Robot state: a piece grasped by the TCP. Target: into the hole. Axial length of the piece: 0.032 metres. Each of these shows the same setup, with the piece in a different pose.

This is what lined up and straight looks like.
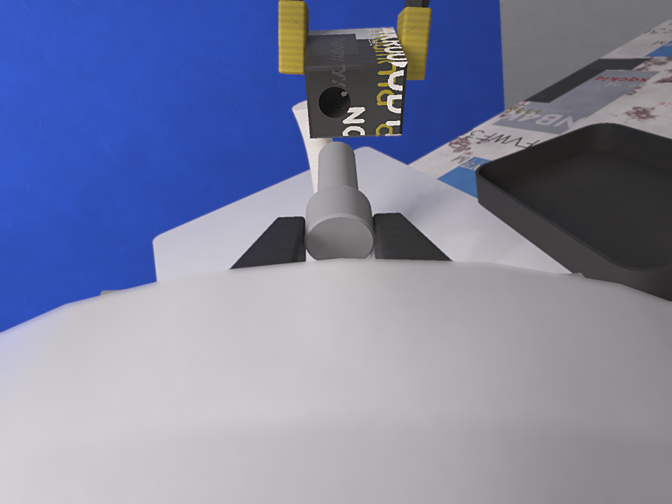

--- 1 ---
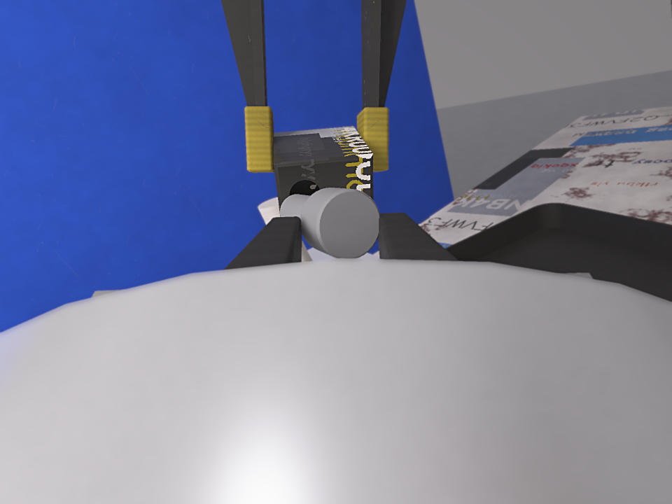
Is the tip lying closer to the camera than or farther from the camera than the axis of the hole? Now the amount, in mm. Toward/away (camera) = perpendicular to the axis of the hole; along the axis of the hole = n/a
4.8 mm closer
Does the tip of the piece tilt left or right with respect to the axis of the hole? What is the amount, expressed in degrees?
18° left
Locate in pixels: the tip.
(297, 212)
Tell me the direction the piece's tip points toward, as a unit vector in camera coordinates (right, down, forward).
[-0.41, -0.16, 0.90]

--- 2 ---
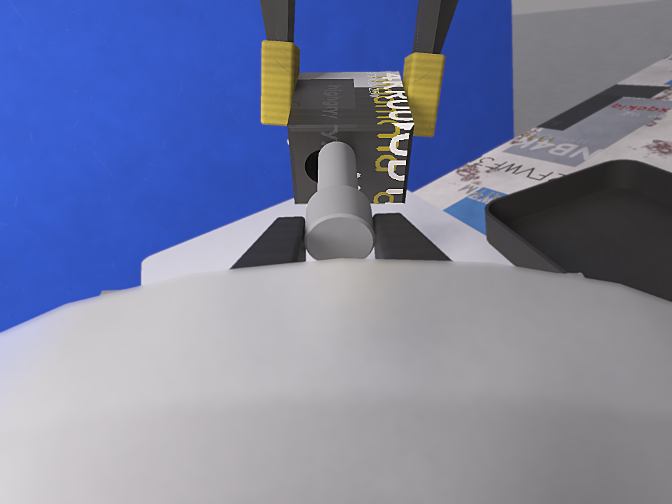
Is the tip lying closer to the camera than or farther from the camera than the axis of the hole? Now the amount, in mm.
2.8 mm closer
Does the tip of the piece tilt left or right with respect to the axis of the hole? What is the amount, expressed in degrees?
2° left
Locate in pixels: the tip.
(336, 158)
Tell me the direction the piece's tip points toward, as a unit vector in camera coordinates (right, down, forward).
[-0.02, -0.67, 0.74]

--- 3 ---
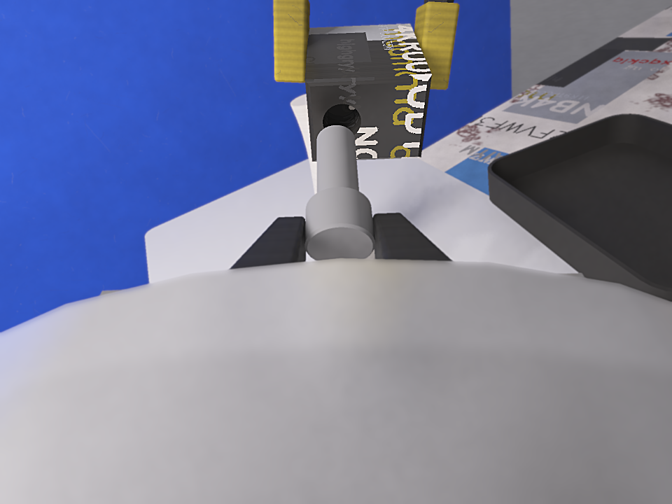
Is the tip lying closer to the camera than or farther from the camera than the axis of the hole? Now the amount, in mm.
0.1 mm closer
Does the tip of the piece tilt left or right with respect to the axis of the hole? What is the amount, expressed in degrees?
0°
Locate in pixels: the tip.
(335, 141)
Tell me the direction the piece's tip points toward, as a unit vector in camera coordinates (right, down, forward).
[-0.03, -0.81, 0.59]

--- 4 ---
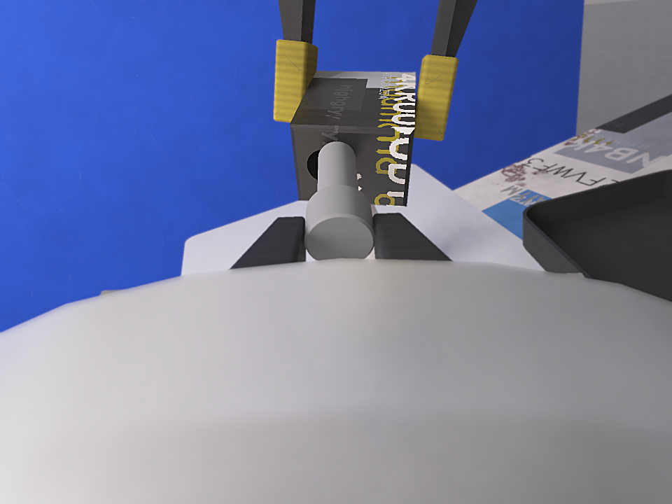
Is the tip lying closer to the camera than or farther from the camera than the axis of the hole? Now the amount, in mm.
4.4 mm closer
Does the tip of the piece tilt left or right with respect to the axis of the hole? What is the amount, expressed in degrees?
9° left
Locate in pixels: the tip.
(336, 158)
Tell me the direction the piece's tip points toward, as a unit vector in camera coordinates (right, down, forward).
[-0.02, -0.67, 0.74]

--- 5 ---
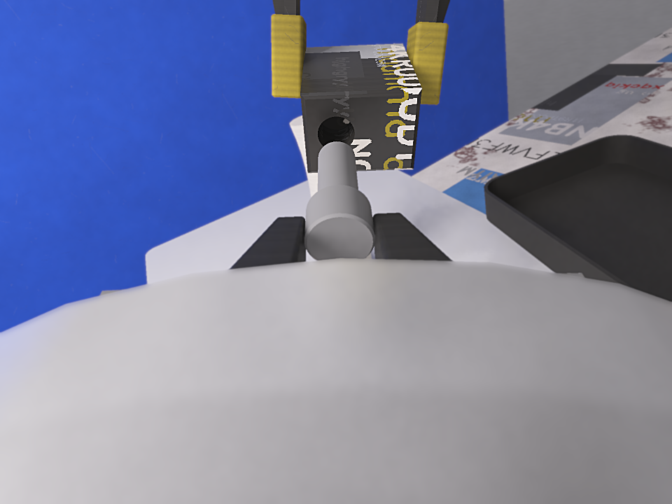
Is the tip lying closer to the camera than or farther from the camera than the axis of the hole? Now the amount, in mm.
1.4 mm farther
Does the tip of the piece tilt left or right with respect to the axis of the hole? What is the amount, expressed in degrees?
0°
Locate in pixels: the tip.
(336, 158)
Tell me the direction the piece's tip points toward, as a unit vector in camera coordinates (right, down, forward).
[-0.02, -0.67, 0.74]

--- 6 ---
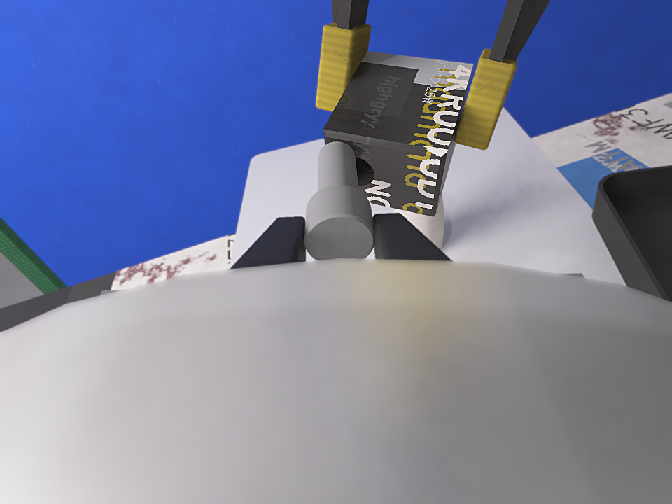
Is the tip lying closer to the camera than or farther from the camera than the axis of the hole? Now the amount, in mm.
3.3 mm closer
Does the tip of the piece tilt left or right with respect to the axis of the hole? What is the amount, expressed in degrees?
15° left
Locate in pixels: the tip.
(336, 158)
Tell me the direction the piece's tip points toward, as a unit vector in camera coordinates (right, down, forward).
[-0.02, -0.67, 0.74]

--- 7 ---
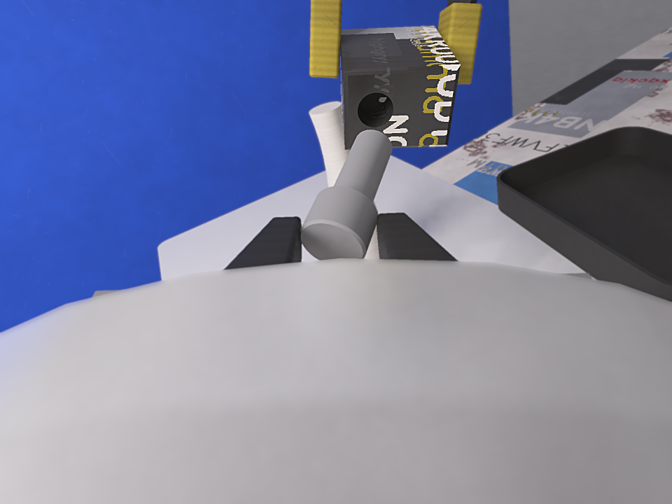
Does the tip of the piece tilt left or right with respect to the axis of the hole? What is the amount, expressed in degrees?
21° right
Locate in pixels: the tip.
(373, 146)
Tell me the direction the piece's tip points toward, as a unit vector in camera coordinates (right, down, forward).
[0.30, -0.75, 0.58]
